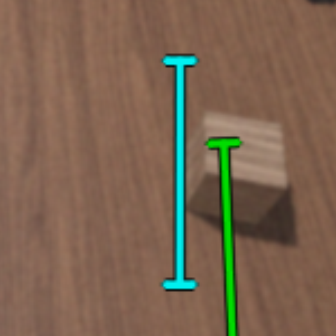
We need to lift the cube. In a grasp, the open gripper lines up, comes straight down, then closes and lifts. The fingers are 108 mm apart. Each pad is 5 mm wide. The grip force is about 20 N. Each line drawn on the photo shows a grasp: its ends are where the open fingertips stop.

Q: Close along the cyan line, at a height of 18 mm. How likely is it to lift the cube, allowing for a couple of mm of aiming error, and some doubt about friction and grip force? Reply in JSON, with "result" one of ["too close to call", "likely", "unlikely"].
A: {"result": "unlikely"}
